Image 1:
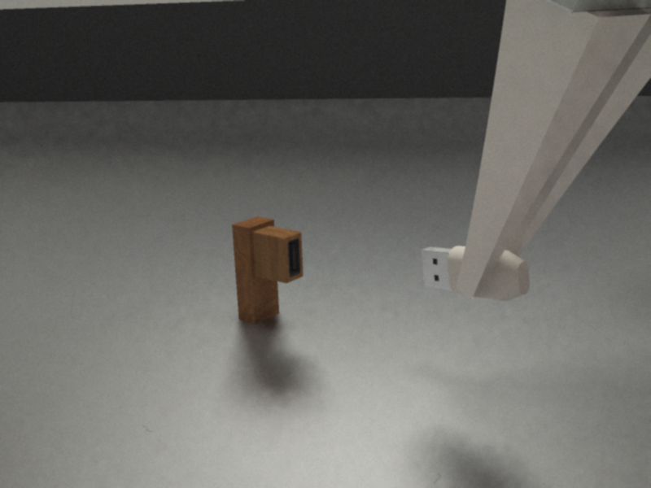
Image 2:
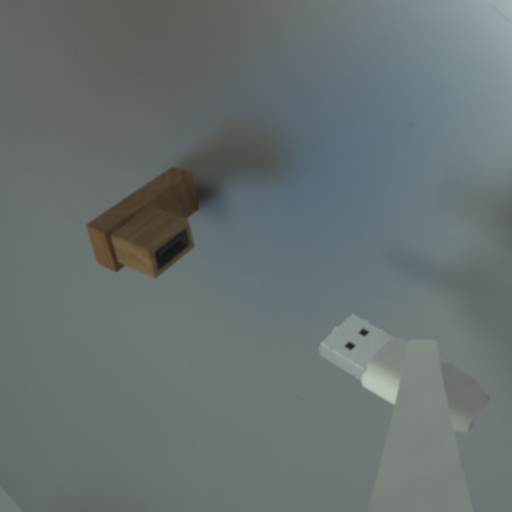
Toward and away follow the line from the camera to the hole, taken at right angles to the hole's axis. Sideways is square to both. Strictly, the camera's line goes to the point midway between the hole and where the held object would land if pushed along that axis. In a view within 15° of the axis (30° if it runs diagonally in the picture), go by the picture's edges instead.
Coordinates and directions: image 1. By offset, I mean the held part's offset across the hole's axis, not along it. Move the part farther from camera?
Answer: Yes

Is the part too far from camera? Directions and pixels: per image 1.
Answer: No

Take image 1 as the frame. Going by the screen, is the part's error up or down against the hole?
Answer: The error is up on the screen.

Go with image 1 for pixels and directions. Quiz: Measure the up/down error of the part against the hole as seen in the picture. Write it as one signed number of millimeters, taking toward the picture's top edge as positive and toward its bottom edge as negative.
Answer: +6.4 mm

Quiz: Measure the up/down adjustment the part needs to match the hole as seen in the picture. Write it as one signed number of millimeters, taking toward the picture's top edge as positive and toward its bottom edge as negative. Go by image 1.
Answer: -6.4 mm

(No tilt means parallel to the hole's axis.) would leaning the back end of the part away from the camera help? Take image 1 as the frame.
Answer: yes

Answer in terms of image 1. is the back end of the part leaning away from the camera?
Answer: no

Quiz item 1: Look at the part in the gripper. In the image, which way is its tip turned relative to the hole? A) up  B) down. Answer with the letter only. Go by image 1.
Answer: B

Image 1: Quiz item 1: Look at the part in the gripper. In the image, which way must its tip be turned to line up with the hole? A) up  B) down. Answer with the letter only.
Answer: A
